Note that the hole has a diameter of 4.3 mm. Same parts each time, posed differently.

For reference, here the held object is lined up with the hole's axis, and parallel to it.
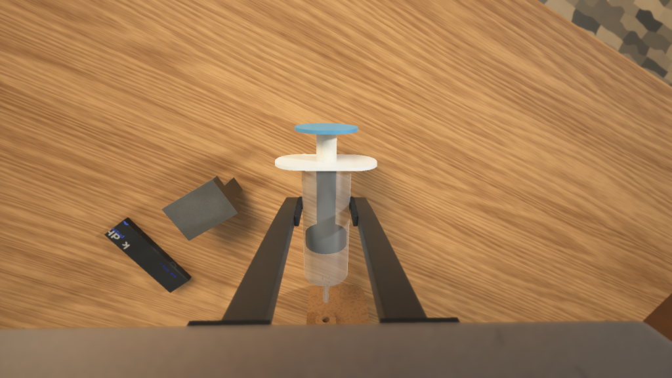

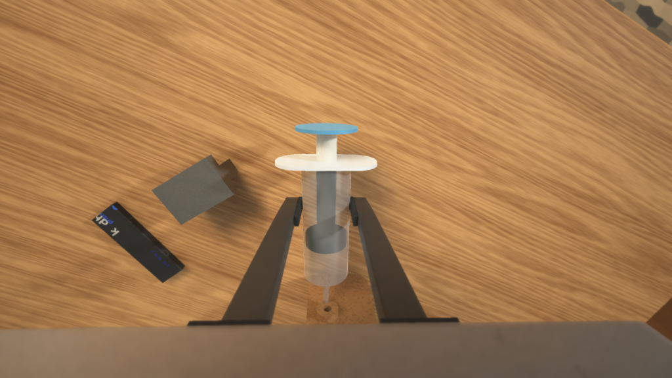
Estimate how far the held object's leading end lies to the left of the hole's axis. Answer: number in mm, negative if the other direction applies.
0.9

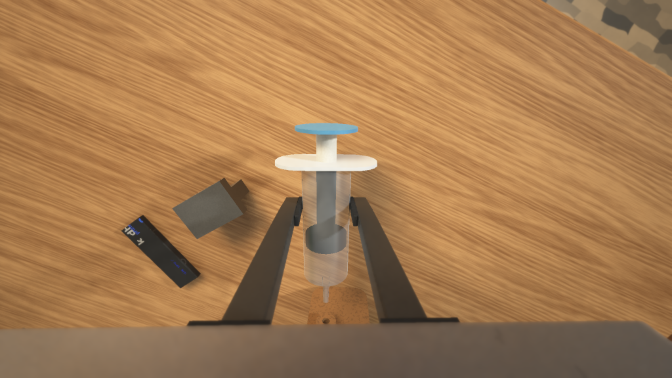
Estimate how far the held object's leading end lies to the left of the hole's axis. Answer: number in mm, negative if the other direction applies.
0.1
